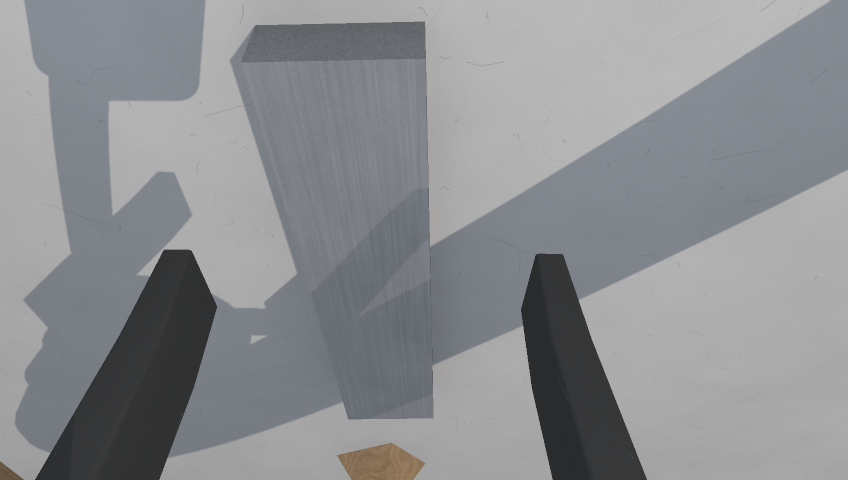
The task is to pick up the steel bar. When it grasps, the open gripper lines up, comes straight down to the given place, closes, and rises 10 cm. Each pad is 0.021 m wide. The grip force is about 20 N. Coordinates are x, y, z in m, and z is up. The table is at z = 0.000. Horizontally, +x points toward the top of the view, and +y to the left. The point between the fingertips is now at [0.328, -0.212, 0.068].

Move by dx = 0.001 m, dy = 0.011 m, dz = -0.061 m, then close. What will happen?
It swings in the fingers, since they grip too far from its center of mass.

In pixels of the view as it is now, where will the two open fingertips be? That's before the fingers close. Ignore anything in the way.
[220, 105] and [463, 109]

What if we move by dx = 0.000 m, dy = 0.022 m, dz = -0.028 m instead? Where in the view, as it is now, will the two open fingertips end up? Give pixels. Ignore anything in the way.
[143, 190] and [424, 193]
